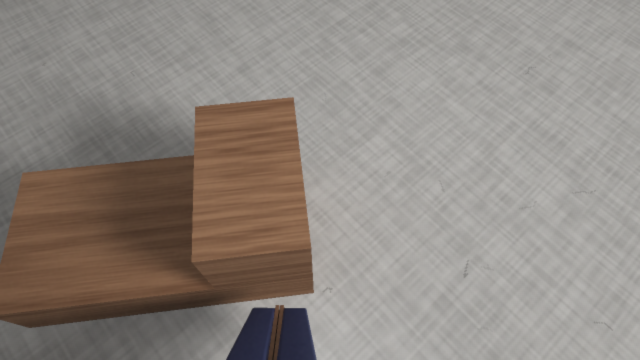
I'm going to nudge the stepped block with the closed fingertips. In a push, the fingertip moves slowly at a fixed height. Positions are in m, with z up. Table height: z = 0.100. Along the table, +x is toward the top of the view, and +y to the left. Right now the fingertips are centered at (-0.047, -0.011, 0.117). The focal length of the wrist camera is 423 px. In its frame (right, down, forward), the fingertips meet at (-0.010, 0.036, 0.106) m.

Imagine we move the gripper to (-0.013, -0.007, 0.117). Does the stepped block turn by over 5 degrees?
Yes.

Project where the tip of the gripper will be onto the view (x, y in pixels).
(273, 201)

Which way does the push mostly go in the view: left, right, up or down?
up

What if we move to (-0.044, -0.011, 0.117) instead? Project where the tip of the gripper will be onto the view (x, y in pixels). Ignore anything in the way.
(281, 313)
